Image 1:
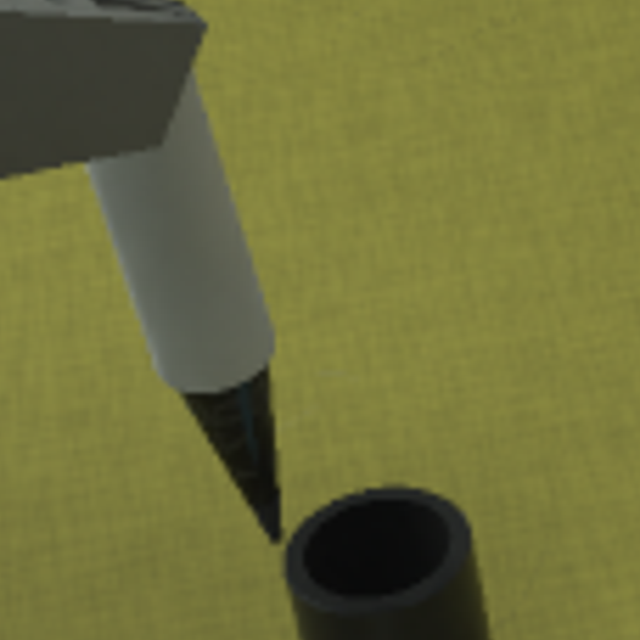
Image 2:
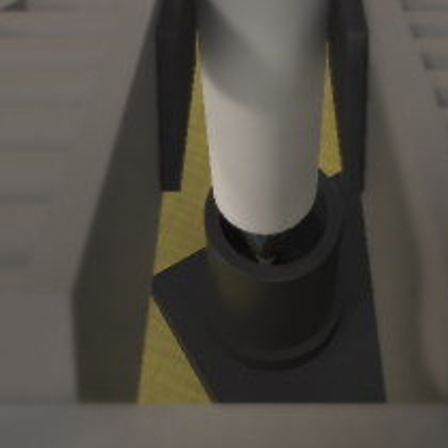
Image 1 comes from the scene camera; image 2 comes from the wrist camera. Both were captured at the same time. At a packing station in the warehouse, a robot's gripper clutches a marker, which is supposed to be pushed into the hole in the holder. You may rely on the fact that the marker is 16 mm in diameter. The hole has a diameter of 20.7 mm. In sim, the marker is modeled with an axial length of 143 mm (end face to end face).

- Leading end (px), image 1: (277, 539)
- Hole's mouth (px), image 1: (377, 547)
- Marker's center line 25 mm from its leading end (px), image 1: (234, 408)
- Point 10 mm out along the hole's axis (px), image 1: (366, 495)
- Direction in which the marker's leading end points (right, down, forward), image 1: [0.06, 0.76, 0.65]
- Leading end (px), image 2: (265, 262)
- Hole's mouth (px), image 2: (273, 213)
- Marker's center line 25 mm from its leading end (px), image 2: (265, 209)
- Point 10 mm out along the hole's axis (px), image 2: (273, 190)
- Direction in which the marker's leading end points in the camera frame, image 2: [0.01, 0.56, 0.83]
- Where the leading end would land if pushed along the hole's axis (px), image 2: (265, 281)
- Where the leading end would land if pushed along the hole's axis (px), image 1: (287, 584)

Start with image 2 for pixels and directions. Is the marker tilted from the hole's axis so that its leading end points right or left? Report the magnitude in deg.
0°

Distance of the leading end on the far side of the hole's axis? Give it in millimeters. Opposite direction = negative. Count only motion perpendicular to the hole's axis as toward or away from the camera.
-13

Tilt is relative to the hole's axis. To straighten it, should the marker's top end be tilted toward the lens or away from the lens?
Away from the lens, 4 degrees.
